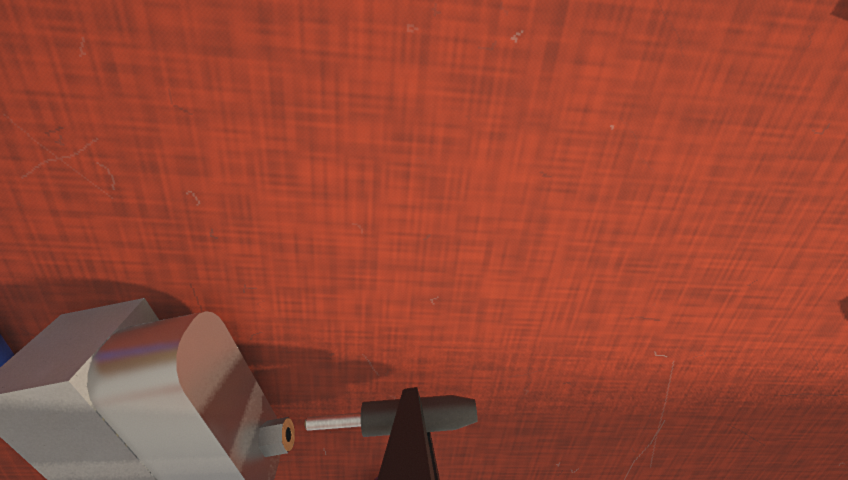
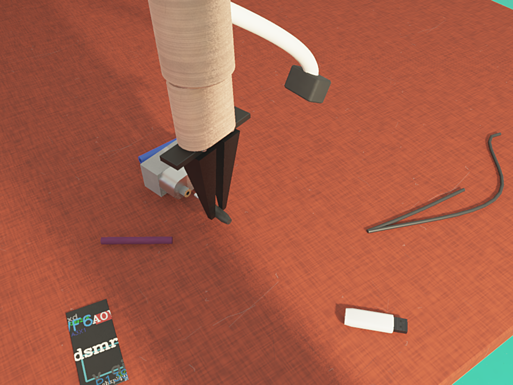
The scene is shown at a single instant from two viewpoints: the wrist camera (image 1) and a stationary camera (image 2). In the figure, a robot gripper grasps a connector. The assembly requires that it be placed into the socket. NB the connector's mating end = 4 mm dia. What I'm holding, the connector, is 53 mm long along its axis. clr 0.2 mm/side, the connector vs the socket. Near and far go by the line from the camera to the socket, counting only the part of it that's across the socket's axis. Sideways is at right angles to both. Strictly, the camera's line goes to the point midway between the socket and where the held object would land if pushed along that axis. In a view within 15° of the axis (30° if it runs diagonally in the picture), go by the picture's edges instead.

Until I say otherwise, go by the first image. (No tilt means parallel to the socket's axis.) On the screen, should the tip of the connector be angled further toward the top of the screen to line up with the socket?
No
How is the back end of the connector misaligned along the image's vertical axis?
Tilted down
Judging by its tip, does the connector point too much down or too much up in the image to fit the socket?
up
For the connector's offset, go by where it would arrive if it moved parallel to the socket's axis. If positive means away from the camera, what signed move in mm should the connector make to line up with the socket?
+2.8 mm
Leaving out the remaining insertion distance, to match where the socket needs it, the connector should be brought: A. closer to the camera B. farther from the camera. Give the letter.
B
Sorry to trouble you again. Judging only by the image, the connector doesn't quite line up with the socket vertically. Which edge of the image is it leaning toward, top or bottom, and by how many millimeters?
Top, 2.2 mm
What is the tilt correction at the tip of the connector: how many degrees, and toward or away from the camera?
4° away from the camera
